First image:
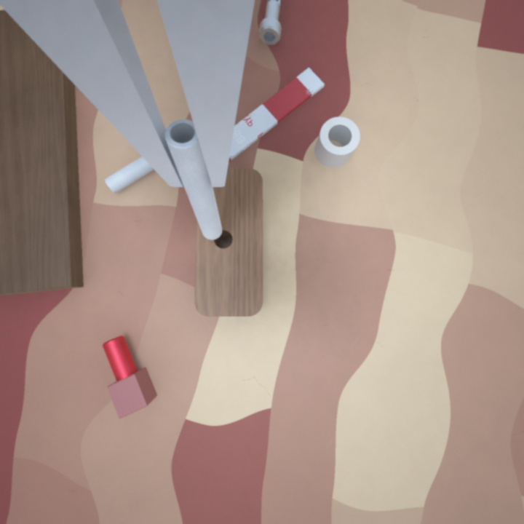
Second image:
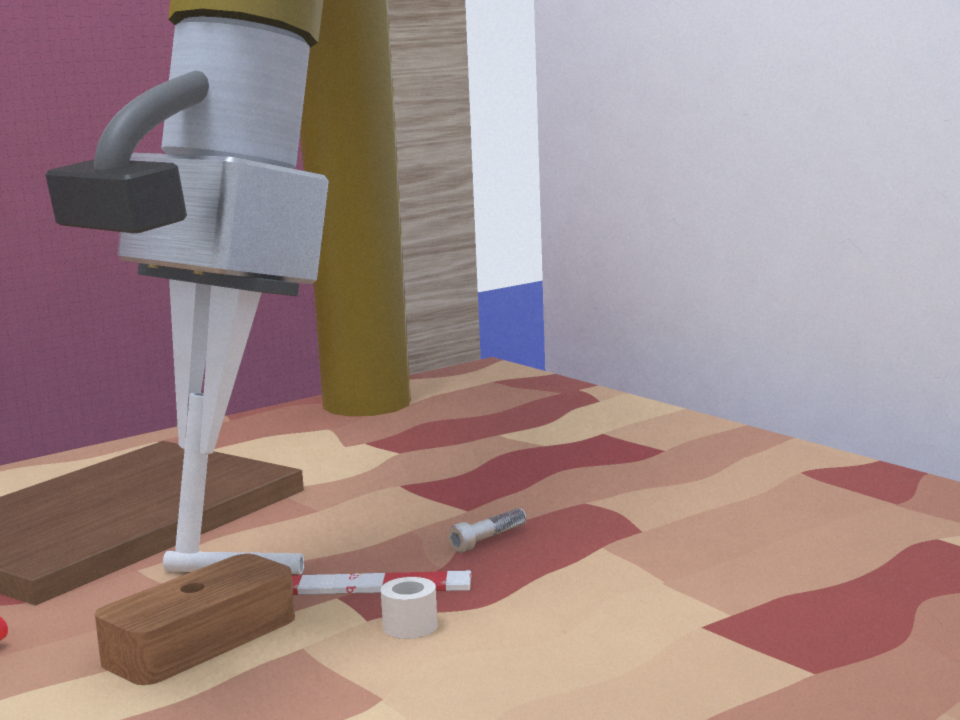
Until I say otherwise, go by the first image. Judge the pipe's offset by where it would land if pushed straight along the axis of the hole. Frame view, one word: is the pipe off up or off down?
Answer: up
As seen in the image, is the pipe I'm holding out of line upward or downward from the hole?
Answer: upward
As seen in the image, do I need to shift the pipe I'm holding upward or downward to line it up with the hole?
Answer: downward
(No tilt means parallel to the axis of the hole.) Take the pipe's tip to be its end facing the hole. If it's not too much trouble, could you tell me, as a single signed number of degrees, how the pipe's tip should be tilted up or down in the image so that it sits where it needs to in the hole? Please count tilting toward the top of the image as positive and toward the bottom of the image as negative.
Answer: +11.2°
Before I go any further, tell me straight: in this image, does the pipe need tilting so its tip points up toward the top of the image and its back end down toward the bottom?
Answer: Yes
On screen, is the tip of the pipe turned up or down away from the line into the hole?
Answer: down
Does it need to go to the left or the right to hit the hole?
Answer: right
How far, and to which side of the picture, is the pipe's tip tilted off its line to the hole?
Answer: 2.2° to the left
